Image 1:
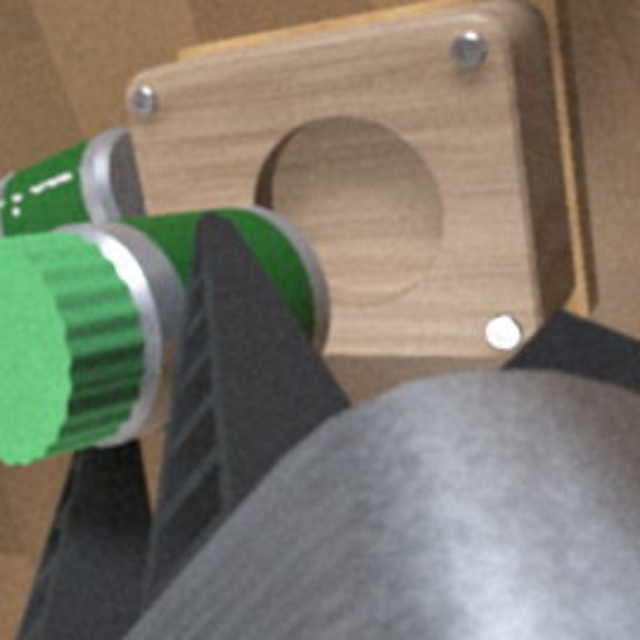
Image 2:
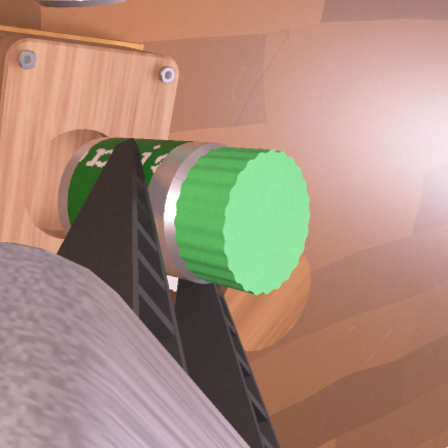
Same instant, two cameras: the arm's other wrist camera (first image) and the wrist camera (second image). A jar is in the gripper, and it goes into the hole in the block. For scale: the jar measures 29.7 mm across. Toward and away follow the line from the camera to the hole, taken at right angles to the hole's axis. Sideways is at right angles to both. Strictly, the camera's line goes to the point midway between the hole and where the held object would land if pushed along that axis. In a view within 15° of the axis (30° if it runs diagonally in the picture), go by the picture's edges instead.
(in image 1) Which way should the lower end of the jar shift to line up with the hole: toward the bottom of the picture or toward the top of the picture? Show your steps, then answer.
Leading end at (258, 299), hole at (343, 214)
Gap along the axis ≈ 25.1 mm
Pushed straight in, it lands at (322, 253)
Its miss has a component of 42.8 px toward the bottom of the picture
Scale that way ≈ 5.5 px/mm
Offset = 42.8 / 5.5 = 7.8 mm
=> up
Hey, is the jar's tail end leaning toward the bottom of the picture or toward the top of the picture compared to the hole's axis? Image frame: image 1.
up
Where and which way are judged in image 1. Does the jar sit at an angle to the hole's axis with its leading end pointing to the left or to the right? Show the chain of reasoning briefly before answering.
Leading end at (258, 299)
30 mm back along its center line: (118, 328)
If it were straight, that would be at (158, 372)
The difference has a component of 47.5 px to the left
At about 6.55 px/mm, that's 47.5 / 6.55 = 7.3 mm
Its tail end leans asin(7.3 / 30) = 14° that way, so its leading end points to the right
=> right
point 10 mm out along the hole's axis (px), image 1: (320, 230)
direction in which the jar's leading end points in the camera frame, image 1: [0.76, -0.10, 0.65]
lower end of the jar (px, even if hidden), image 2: (100, 195)
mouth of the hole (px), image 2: (77, 185)
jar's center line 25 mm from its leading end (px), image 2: (172, 207)
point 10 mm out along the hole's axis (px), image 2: (93, 195)
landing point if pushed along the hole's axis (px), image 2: (59, 168)
